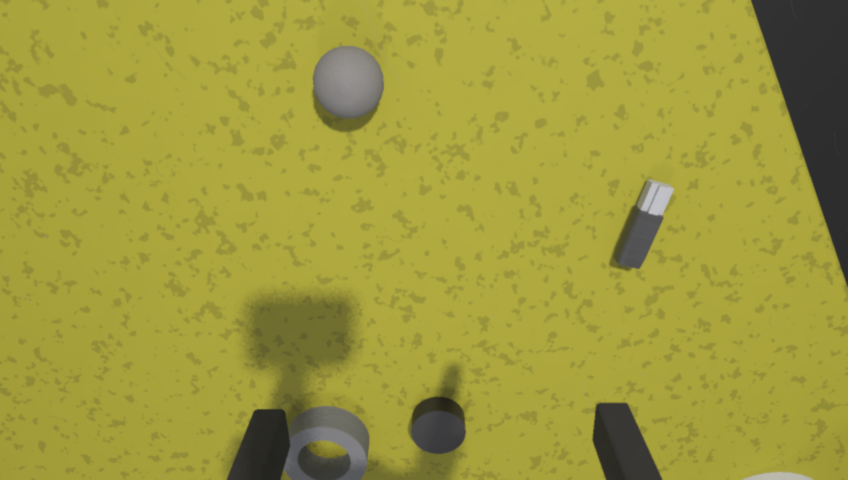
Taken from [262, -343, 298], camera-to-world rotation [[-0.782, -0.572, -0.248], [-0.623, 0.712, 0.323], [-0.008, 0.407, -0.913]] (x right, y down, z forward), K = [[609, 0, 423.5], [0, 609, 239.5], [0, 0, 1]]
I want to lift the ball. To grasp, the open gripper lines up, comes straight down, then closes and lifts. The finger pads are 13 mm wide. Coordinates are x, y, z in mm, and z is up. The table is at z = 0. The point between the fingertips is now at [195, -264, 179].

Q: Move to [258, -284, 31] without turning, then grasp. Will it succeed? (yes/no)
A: no

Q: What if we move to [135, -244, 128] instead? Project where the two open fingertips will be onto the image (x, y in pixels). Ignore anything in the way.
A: [428, 447] and [640, 443]

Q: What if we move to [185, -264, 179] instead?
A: [321, 448] and [622, 443]

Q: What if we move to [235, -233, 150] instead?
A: [138, 359] and [398, 353]

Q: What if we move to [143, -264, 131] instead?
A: [444, 407] and [667, 402]

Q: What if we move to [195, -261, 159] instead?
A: [296, 386] and [568, 381]
